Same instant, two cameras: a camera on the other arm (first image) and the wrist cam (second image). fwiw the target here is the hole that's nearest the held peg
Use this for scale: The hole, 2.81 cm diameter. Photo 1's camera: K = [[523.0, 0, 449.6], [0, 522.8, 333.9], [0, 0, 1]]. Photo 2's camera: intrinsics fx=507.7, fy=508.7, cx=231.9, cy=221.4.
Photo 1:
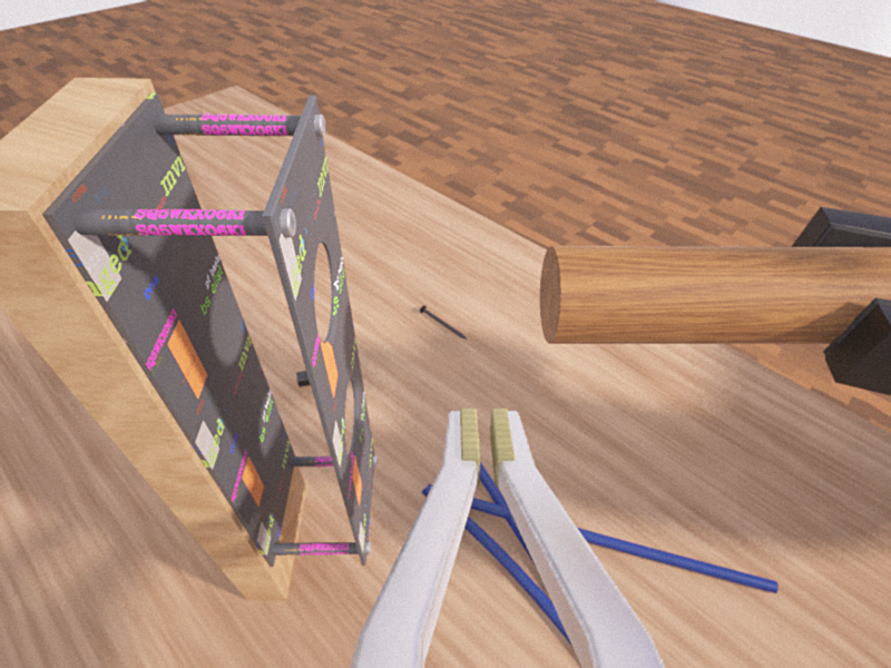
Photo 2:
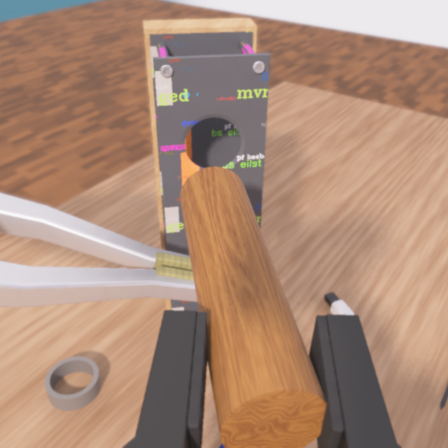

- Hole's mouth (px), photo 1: (327, 293)
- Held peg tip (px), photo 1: (549, 295)
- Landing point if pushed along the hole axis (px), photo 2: (195, 132)
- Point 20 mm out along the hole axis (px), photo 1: (399, 293)
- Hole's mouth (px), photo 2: (213, 144)
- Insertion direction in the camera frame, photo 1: [-1.00, 0.00, -0.03]
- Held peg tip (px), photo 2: (212, 195)
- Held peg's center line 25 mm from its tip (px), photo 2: (222, 233)

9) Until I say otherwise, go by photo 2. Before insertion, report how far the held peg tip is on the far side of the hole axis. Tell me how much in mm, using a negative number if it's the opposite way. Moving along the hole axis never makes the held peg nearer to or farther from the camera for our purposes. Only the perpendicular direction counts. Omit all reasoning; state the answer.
-9.3

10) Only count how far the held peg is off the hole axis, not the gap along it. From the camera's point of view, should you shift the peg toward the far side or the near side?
The far side
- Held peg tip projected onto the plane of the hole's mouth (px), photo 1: (318, 294)
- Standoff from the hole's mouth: 59.5 mm
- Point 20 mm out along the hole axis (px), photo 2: (219, 163)

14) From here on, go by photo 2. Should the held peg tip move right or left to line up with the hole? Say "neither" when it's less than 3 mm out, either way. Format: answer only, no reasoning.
Right
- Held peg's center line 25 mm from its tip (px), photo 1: (644, 295)
